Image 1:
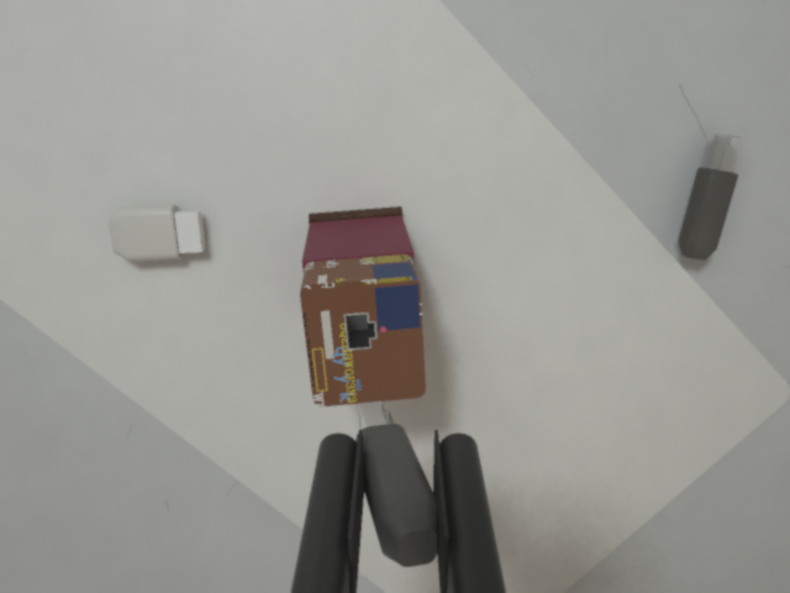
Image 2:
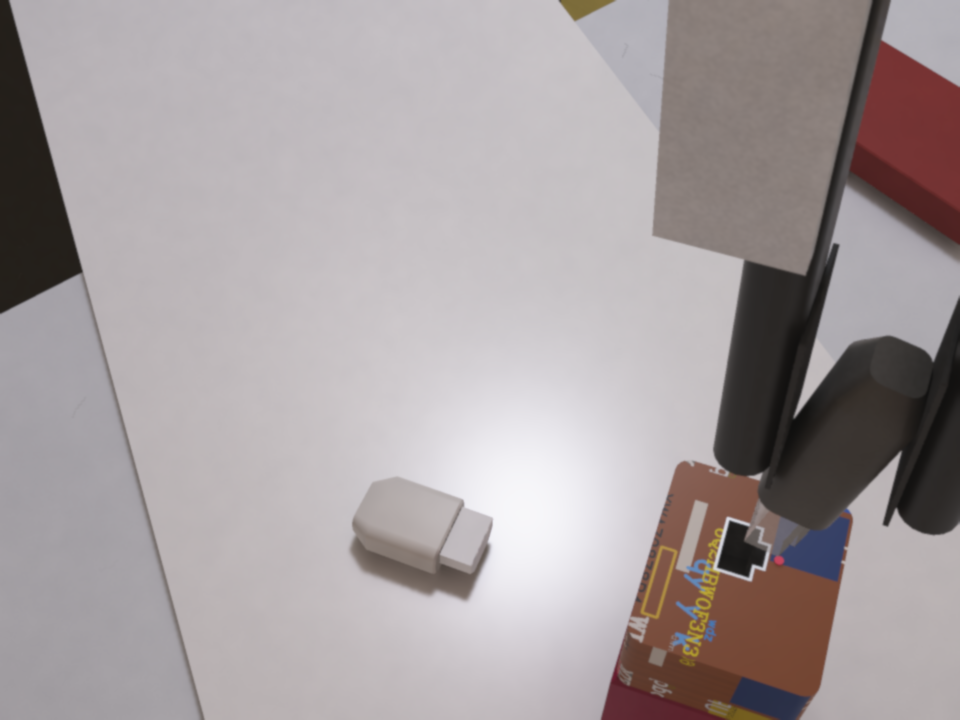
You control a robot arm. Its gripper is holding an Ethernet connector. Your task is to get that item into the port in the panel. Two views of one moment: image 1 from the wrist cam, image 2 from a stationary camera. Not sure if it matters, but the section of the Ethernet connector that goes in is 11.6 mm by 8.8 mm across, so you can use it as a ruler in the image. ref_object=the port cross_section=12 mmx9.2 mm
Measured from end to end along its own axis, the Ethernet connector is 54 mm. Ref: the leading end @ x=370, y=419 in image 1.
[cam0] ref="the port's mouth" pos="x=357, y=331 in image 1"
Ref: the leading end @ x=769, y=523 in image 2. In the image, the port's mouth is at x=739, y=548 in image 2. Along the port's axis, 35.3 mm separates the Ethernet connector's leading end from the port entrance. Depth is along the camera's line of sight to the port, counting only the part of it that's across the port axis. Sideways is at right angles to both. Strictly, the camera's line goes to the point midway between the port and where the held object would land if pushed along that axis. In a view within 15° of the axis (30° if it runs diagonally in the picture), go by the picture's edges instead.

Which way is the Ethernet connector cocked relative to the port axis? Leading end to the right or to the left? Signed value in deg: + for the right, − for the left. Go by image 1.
-9

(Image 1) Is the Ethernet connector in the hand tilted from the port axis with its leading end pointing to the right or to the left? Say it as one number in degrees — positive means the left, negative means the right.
9

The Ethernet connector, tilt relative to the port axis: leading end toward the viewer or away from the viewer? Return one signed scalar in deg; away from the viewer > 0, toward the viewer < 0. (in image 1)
0

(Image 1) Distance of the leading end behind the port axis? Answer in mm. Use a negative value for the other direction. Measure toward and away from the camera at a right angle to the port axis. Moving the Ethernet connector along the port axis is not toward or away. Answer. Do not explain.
12.4

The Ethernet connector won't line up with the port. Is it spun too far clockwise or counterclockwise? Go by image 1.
It's spun 4° too far clockwise.
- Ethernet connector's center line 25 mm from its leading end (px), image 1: x=388, y=469
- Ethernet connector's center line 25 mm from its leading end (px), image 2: x=822, y=460
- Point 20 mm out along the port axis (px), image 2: x=757, y=503
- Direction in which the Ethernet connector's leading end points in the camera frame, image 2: [-0.15, 0.53, 0.84]
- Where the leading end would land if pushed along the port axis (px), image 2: x=735, y=603
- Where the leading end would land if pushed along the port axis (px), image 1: x=366, y=364
